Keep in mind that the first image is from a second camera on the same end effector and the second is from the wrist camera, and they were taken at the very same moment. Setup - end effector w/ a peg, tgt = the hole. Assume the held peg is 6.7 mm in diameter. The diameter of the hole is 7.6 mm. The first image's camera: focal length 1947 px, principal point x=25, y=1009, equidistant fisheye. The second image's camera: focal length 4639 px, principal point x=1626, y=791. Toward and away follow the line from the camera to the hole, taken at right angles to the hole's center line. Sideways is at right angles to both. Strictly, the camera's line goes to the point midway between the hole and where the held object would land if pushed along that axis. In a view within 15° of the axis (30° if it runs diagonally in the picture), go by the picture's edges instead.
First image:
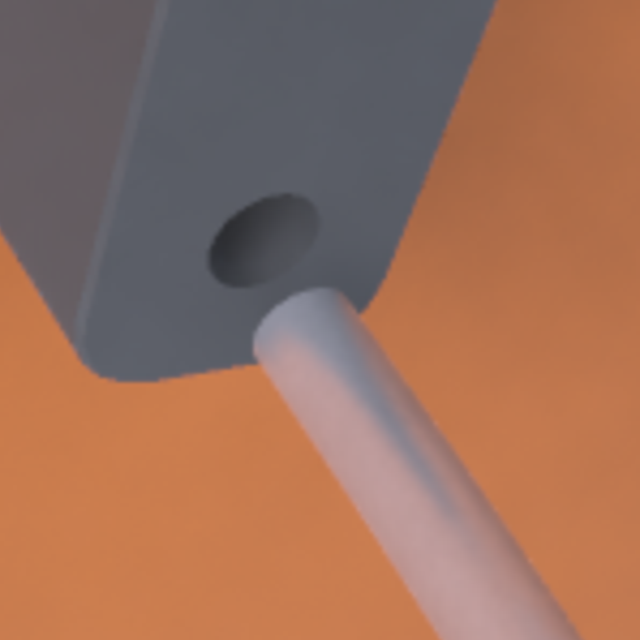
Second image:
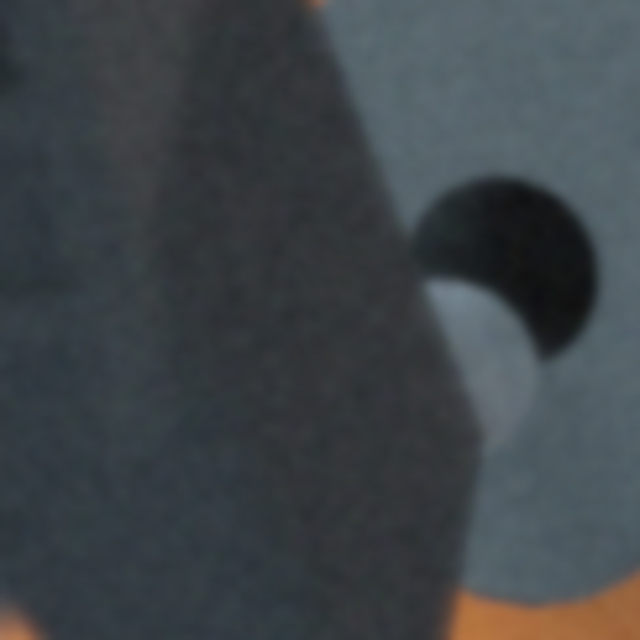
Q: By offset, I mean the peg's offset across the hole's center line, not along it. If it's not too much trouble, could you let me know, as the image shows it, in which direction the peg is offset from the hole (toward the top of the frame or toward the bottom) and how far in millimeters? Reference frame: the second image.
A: Toward the bottom of the frame, 2.9 mm

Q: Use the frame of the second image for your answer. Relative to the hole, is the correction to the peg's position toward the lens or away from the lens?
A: Toward the lens
